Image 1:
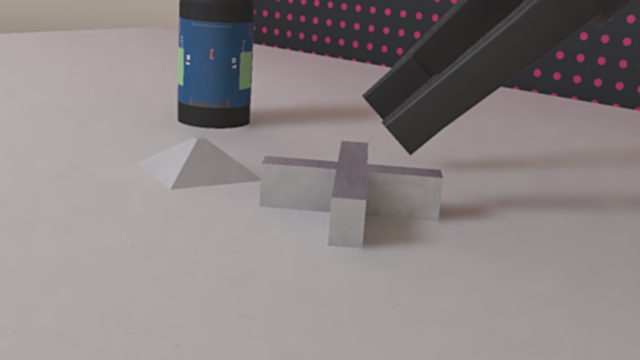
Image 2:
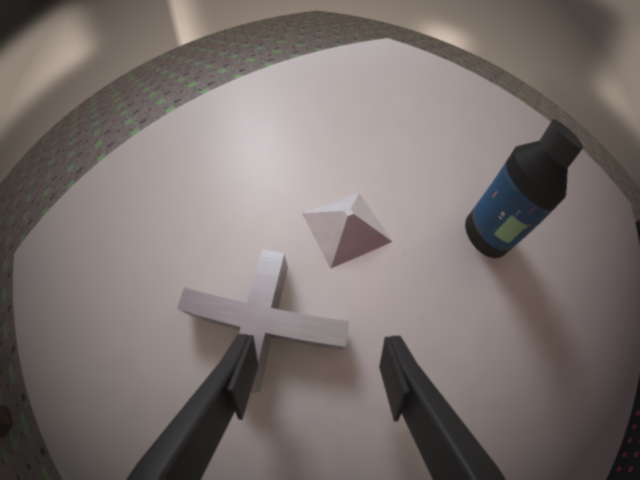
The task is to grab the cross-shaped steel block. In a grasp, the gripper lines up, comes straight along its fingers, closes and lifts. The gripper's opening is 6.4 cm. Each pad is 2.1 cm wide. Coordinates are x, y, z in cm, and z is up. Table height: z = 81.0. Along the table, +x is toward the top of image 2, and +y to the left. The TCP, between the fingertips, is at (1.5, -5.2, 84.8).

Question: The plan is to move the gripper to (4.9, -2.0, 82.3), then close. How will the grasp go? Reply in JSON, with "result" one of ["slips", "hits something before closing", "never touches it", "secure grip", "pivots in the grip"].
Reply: {"result": "hits something before closing"}

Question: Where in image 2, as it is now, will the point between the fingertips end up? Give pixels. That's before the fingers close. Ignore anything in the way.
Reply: (269, 301)

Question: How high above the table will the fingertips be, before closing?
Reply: 1.3 cm
